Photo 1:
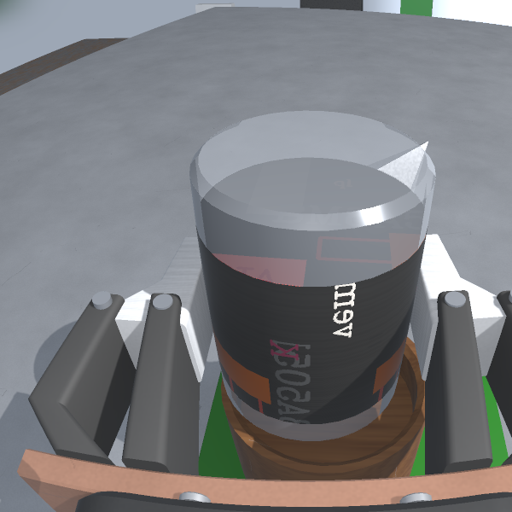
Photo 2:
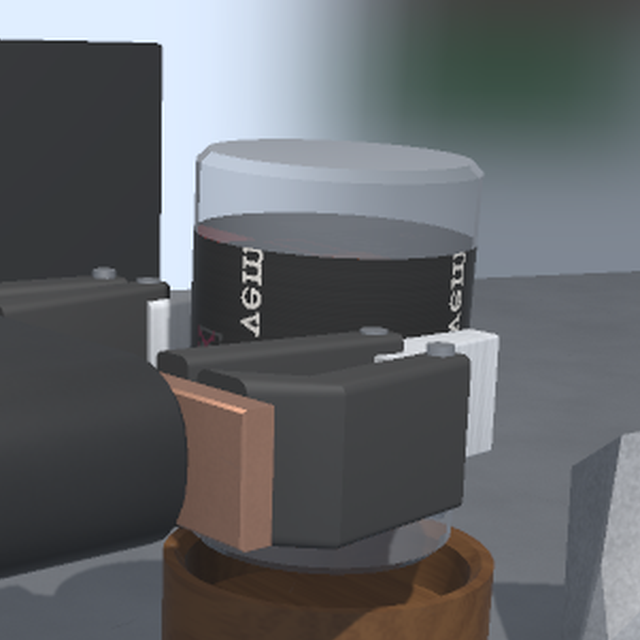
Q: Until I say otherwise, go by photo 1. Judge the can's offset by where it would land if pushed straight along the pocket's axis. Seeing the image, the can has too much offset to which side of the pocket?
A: The left
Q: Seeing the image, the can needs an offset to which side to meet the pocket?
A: The right
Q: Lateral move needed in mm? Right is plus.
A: 5 mm
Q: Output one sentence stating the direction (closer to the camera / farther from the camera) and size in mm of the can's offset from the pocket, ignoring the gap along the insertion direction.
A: The can is 1 mm farther from the camera.
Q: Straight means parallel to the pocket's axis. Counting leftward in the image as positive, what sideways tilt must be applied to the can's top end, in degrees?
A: 1.6°
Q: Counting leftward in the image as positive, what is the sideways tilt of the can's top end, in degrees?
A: -1.6°
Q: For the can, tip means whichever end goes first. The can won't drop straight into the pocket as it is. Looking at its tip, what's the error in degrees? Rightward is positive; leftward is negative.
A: -1.6°
